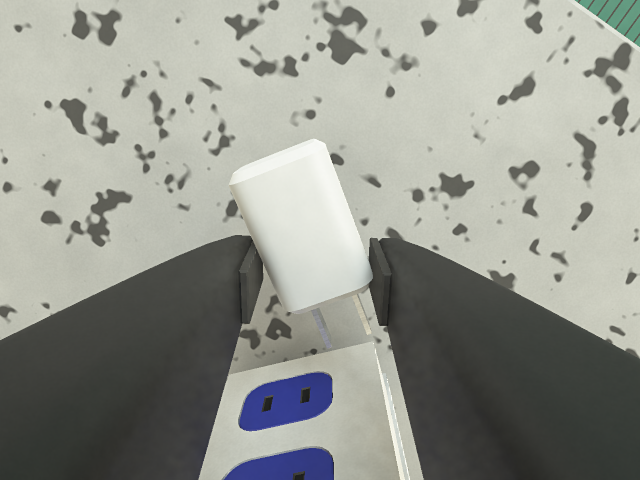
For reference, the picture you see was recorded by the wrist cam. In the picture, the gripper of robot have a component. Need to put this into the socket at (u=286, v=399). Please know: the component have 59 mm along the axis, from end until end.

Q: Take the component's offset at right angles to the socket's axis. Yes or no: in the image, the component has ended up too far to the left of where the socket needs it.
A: No
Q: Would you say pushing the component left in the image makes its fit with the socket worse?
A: No
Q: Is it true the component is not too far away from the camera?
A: Yes
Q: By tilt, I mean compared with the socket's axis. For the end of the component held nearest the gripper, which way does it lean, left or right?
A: left
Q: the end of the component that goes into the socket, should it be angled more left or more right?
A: left
